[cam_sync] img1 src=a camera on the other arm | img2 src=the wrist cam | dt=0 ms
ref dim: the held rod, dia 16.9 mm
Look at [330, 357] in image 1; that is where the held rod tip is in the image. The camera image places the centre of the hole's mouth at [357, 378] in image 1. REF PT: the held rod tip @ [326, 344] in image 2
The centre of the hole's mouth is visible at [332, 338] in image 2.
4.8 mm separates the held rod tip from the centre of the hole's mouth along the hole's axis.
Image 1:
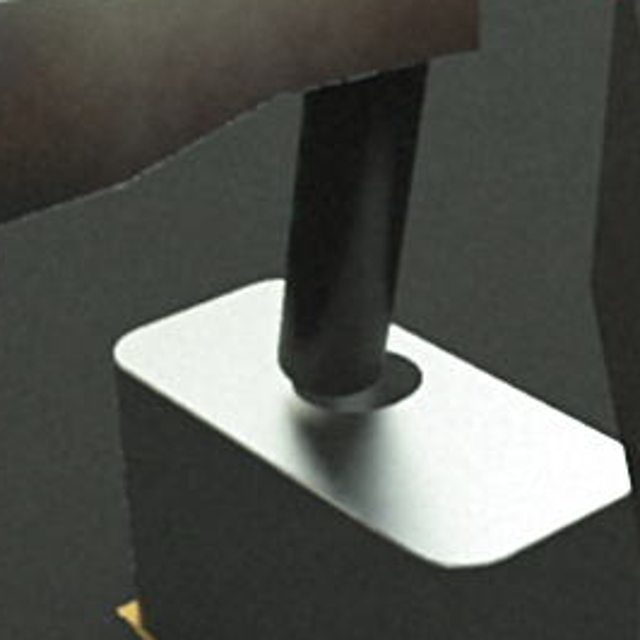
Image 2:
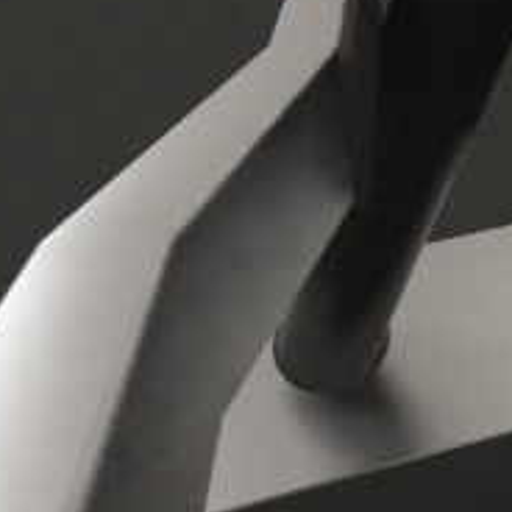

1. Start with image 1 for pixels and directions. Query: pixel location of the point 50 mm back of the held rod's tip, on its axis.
[362, 105]
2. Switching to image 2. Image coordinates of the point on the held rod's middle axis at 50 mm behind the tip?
[404, 143]
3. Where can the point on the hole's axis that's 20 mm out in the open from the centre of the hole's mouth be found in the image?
[321, 267]
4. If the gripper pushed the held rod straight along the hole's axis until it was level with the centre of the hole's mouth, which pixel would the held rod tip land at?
[329, 360]
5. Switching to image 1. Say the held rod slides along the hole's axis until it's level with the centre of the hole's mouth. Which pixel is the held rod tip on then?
[332, 385]
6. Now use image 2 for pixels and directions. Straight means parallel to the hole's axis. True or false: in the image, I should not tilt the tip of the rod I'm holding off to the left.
True
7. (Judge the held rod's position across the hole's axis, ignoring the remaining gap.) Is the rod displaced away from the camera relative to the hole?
No
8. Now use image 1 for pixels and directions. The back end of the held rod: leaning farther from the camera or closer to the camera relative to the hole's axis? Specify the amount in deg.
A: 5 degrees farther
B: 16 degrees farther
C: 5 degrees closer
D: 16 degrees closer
D
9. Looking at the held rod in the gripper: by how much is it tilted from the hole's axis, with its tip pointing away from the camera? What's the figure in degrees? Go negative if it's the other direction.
16
